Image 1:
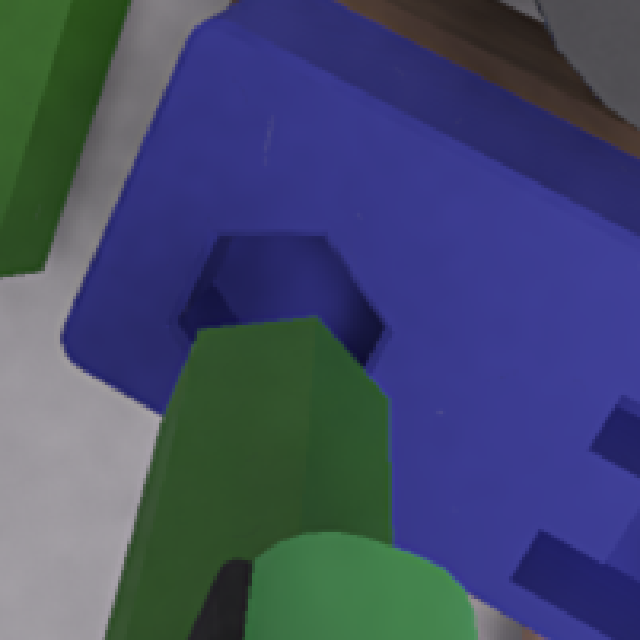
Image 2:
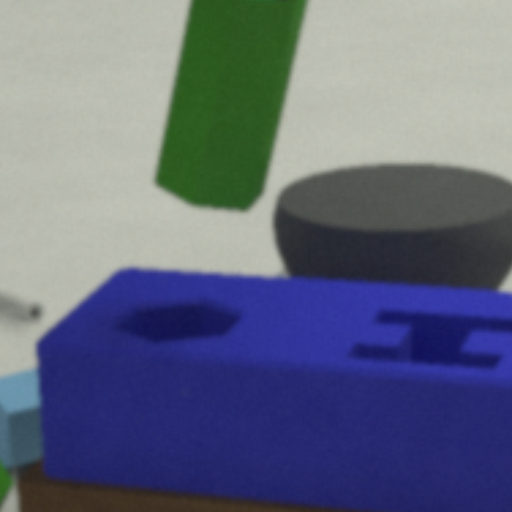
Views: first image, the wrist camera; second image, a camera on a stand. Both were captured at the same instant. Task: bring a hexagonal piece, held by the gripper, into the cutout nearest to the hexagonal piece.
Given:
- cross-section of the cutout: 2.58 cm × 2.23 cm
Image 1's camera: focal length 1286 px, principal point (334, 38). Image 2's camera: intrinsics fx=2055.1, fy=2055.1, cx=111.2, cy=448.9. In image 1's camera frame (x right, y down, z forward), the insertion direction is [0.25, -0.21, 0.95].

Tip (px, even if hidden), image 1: (274, 407)
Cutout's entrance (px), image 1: (276, 328)
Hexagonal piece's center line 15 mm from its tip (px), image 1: (262, 508)
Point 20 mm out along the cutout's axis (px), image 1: (219, 410)
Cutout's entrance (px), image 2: (178, 319)
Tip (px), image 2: (208, 191)
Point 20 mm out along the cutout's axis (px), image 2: (174, 221)
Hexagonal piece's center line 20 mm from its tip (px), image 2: (229, 93)
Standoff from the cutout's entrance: 24 mm
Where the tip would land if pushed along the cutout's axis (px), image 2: (212, 310)
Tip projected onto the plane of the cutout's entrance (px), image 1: (336, 306)
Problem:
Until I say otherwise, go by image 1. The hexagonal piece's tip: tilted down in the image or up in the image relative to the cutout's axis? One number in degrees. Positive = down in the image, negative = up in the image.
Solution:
-6
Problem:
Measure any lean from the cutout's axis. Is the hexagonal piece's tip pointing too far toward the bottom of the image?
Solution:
No
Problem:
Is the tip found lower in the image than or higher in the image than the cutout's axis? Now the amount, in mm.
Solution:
4 mm higher
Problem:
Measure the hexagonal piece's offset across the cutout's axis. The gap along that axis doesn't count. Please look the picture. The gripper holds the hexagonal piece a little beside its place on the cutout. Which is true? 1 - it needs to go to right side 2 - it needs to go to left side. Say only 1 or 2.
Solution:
2
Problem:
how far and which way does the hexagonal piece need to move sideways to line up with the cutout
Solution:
7 mm left
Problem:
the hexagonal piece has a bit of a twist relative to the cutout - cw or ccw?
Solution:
ccw
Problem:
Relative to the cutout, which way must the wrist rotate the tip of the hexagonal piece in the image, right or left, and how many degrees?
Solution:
Right, 13 degrees
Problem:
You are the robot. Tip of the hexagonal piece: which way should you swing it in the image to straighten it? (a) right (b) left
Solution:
a
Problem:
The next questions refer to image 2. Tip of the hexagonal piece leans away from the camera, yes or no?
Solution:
Yes
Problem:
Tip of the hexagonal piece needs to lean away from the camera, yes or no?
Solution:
No
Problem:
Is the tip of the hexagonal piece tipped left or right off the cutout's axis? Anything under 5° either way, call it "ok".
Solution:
Left
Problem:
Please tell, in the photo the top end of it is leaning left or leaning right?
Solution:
right
